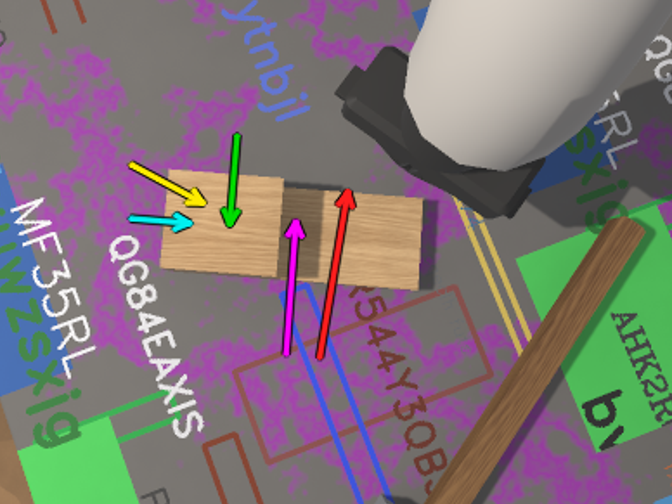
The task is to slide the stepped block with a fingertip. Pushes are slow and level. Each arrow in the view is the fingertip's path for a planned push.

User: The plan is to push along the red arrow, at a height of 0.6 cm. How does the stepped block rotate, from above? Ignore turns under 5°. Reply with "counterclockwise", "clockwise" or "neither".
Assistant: counterclockwise

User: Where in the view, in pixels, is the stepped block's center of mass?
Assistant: (262, 230)

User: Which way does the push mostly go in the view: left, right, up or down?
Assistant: up
